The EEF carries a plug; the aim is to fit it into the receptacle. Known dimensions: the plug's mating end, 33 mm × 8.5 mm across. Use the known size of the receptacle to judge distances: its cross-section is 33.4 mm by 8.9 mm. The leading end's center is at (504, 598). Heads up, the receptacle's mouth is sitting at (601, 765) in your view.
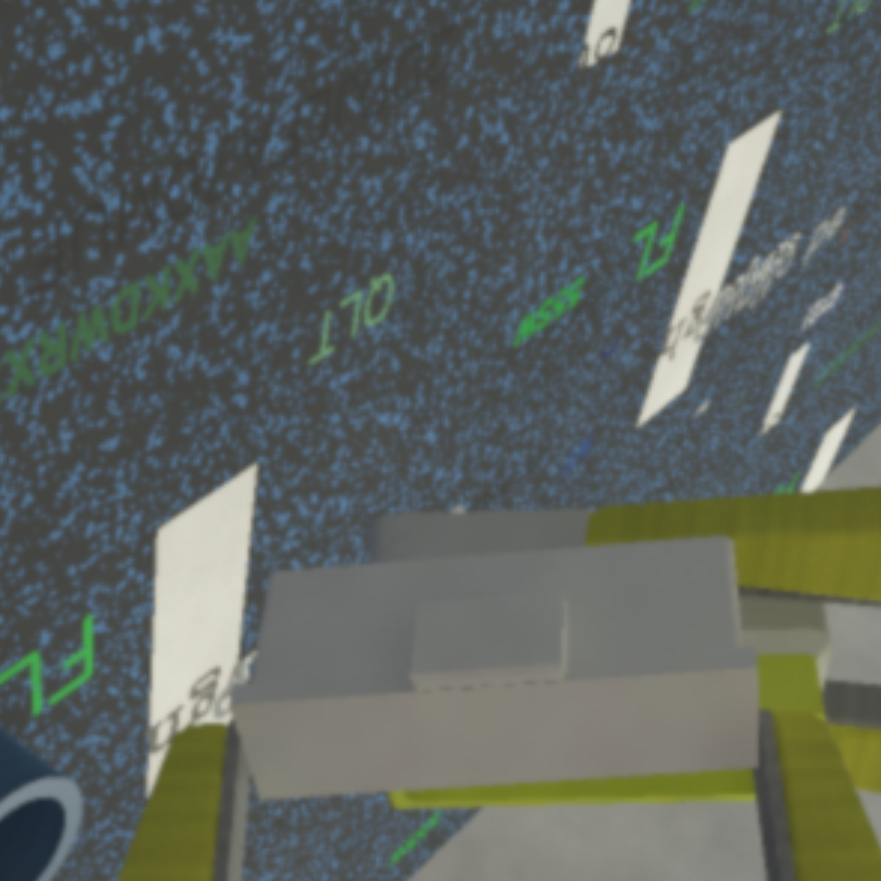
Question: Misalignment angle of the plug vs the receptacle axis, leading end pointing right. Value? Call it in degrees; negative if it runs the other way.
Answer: 2
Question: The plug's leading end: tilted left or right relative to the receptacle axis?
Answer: Right
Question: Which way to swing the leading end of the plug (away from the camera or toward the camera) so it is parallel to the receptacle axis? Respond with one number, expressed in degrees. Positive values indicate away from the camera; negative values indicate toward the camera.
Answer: -8
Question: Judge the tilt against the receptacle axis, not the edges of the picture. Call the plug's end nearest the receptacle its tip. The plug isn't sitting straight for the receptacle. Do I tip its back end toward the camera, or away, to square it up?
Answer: Away
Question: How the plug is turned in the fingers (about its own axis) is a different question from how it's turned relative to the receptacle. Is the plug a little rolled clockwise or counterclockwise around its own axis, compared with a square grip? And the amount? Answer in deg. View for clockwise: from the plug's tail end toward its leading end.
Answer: 6° counterclockwise
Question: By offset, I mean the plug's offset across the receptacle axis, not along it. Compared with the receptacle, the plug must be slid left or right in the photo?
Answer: Right
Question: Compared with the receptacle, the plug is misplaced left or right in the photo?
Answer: Left
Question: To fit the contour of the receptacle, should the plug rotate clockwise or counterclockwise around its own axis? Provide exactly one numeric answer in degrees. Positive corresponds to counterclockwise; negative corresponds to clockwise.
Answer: -6
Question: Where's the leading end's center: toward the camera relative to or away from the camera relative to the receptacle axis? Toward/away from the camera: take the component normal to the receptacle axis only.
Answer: Toward
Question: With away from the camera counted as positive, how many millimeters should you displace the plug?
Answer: 21.9 mm
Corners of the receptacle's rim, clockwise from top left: (398, 736), (808, 728), (793, 793), (405, 801)
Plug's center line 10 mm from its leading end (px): (499, 692)
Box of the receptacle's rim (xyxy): [398, 728, 808, 801]
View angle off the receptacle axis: 53°
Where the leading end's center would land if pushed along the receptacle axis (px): (503, 586)
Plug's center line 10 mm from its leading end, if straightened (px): (506, 705)
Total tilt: 8°
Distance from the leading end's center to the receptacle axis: 0.0230 m
